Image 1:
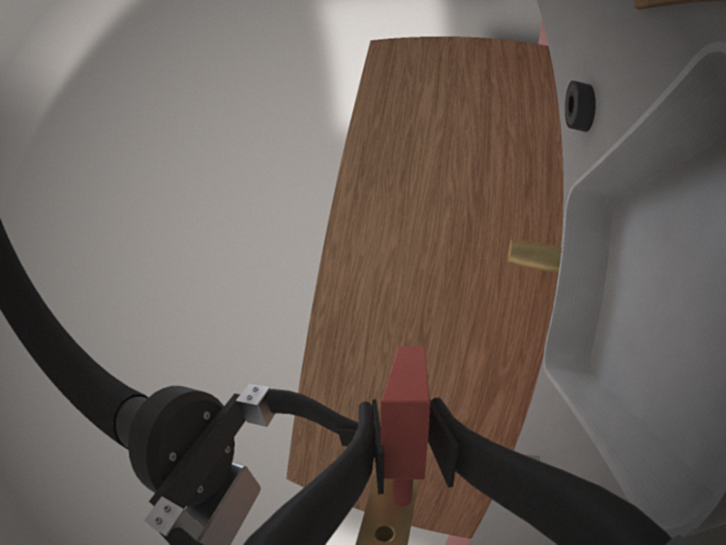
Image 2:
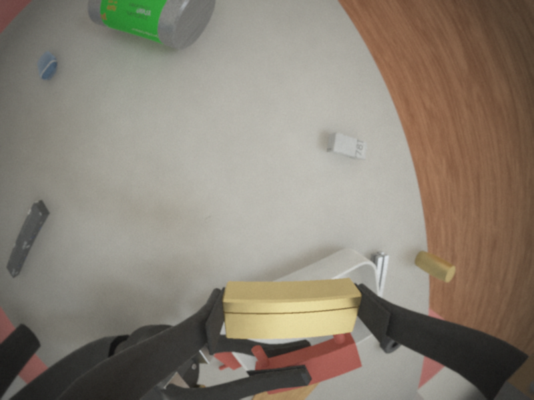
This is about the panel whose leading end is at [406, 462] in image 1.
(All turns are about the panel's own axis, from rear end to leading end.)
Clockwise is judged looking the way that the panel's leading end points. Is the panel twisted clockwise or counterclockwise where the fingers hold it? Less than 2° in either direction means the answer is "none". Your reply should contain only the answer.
Clockwise
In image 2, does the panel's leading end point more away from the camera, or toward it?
Toward
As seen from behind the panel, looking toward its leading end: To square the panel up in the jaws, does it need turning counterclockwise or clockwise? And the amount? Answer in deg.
Counterclockwise, 11°
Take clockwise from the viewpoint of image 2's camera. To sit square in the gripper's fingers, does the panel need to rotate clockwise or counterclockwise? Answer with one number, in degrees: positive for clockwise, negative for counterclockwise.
11
